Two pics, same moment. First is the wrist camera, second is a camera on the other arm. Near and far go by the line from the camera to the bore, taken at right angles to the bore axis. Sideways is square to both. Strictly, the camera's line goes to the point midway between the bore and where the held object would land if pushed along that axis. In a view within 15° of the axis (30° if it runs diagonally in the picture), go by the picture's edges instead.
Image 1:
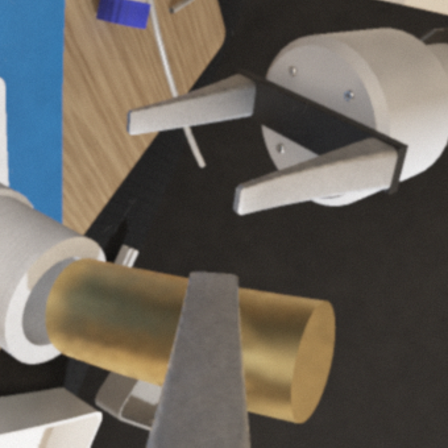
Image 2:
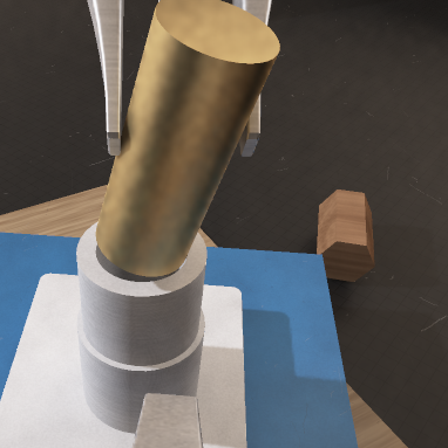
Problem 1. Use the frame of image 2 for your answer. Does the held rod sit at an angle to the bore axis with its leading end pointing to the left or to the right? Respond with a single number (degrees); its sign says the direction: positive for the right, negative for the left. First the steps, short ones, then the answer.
Leading end at [142, 240]
50 mm back along its center line: [194, 93]
If it were straight, that would be at [144, 77]
The difference has a component of 50.5 px to the right
At about 4.28 px/mm, that's 50.5 / 4.28 = 11.8 mm
Its back end leans asin(11.8 / 50) = 14° that way, so its leading end points to the left
So: -14
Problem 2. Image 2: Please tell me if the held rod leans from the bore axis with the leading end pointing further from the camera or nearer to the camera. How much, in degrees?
5 deg further
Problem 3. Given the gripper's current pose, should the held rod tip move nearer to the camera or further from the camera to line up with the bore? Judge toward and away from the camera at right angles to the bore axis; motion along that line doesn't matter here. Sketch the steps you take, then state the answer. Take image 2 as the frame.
Image 2: leading end at [142, 240], bore at [141, 250]
Image 1: leading end at [81, 307], bore at [59, 302]
Let g be the gap along the axis, d the offset away from image 2's camera, and s the offset to the right in image 2
s ≈ 0.1 mm
In image 2 it looks 2.9 mm out along the axis: 0.76 g + 0.65 d = 2.9
In image 1 it looks 5.7 mm out along the axis: 0.84 g - 0.31 d - 0.46 s = 5.7
Solving: g = 5.9 mm, d = -2.5 mm
So: further
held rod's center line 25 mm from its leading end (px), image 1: [157, 328]
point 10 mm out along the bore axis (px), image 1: [86, 319]
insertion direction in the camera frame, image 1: [-0.82, -0.25, 0.51]
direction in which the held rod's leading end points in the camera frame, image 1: [-0.85, 0.00, 0.52]
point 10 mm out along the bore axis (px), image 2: [142, 224]
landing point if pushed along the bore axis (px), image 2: [141, 255]
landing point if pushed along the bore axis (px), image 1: [65, 297]
